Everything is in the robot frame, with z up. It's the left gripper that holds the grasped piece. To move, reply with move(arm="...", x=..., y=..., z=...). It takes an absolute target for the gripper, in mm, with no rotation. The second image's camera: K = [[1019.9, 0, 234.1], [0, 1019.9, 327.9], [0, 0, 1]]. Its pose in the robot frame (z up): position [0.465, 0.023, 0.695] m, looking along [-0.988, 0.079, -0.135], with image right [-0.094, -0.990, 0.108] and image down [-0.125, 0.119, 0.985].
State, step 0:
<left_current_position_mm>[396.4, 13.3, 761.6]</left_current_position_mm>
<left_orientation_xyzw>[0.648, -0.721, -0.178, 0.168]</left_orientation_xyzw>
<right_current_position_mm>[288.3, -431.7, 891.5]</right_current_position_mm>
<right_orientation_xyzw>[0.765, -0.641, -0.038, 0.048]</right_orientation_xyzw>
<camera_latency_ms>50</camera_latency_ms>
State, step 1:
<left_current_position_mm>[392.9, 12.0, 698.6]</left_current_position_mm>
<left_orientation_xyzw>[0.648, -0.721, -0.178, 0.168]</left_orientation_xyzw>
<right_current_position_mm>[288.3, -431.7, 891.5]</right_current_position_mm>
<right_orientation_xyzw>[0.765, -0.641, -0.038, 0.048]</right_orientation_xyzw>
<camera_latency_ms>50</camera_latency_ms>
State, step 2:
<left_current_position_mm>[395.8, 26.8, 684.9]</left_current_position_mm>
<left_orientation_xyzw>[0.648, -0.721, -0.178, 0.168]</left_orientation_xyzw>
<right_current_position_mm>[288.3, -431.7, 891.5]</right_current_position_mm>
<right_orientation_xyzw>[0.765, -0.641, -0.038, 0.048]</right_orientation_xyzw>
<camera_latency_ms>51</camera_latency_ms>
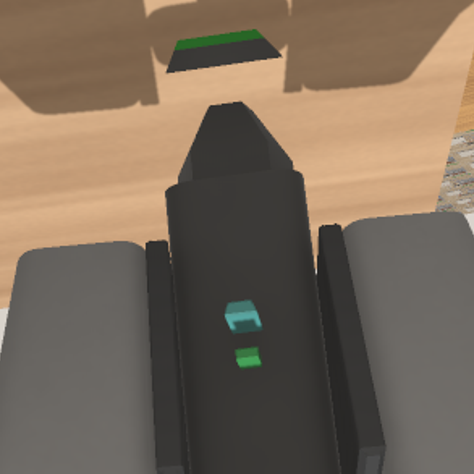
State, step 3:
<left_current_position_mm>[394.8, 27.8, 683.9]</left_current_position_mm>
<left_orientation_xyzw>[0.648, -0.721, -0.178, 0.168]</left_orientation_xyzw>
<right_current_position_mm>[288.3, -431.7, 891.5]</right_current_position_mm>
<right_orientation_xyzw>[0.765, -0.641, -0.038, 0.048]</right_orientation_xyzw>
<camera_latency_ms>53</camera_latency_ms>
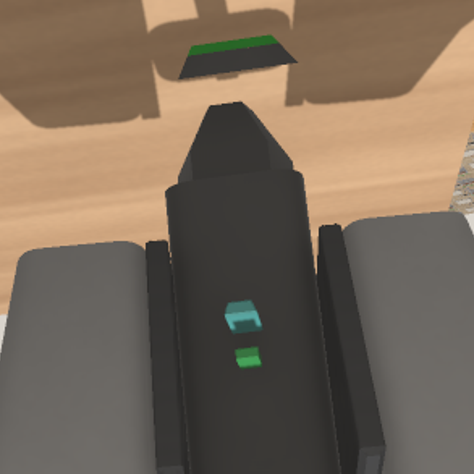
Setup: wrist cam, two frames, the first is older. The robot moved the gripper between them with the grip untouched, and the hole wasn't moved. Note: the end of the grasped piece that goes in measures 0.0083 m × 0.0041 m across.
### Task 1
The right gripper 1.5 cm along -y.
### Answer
move(arm="right", x=288.3, y=-446.7, z=891.5)

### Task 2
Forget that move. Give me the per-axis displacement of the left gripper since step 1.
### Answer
[1.9, 15.8, -14.7]

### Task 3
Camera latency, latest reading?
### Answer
53 ms
